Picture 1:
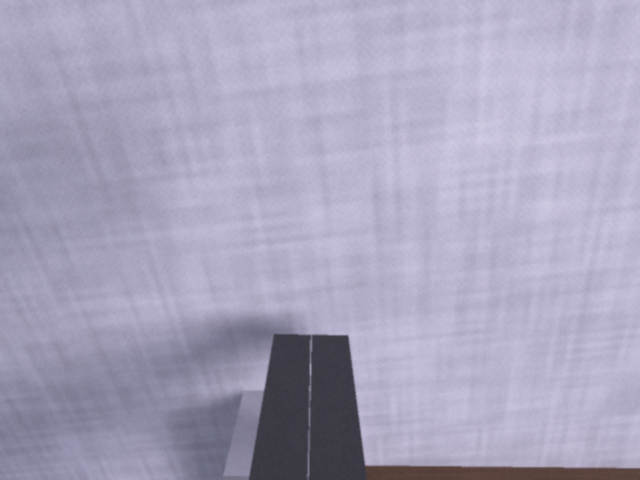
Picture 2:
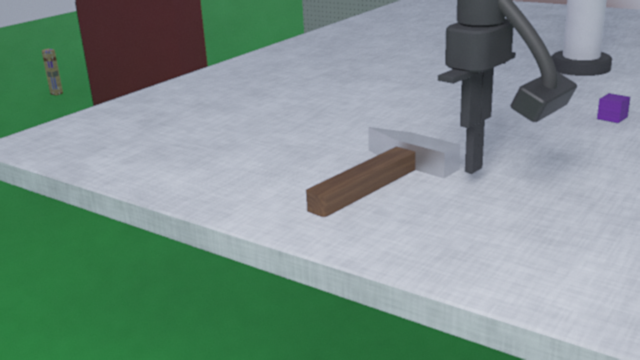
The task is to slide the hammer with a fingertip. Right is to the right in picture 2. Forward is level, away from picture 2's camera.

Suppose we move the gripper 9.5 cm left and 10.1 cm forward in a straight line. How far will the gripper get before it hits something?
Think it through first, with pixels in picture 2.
Path of the gripper's tip: (473, 171) to (374, 140)
Height above the table: 1.4 cm to 1.4 cm
After 2.7 cm, a finger hits the hammer at (444, 152).
Answer: About 2.7 cm
